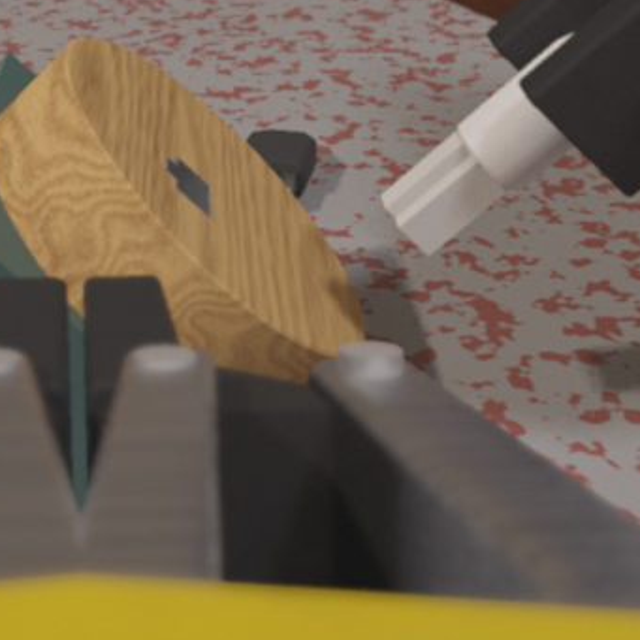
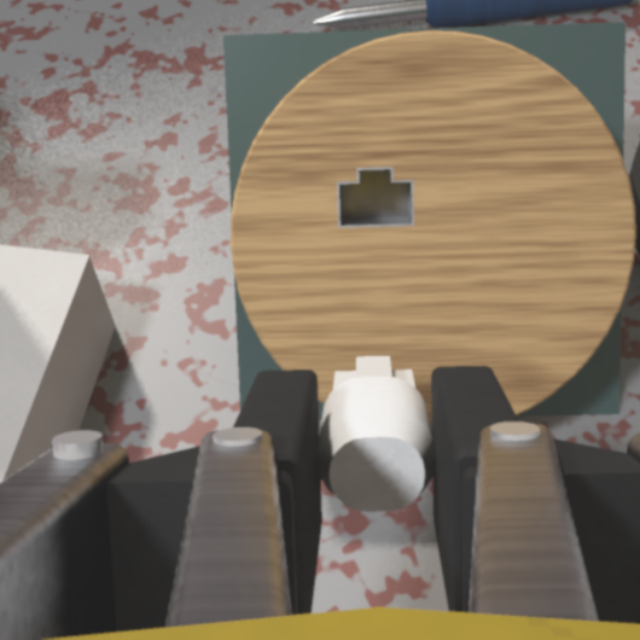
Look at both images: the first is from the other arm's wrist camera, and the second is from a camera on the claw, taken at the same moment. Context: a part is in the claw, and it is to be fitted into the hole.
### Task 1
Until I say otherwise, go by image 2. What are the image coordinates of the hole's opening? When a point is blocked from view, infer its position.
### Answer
[375, 203]
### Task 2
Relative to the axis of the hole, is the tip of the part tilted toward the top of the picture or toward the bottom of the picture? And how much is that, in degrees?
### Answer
0°
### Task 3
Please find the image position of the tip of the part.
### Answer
[373, 391]
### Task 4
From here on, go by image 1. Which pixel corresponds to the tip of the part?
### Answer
[406, 226]
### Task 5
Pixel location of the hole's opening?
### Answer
[193, 187]
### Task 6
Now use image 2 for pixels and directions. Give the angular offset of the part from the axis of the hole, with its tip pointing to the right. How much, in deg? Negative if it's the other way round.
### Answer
0
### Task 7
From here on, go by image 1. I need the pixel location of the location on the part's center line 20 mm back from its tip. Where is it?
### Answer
[512, 138]
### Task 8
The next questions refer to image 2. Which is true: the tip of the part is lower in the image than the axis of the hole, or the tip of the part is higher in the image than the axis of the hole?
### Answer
Lower
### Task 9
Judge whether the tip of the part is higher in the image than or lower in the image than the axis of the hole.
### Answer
Lower
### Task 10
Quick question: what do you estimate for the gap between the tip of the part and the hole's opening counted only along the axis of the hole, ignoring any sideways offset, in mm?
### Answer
18.3 mm
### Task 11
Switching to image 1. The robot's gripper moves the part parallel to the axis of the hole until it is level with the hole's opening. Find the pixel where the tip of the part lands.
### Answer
[317, 300]
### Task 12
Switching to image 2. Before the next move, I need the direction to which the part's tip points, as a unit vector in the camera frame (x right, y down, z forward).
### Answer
[0.02, -0.17, 0.99]
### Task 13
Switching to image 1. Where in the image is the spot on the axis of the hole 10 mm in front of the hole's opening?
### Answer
[240, 143]
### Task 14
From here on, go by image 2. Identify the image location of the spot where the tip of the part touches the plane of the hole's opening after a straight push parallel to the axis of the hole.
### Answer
[373, 365]
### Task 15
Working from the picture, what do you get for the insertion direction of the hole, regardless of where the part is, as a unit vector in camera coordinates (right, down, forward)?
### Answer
[0.03, -0.17, 0.99]
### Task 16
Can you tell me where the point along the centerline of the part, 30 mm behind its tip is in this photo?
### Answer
[376, 449]
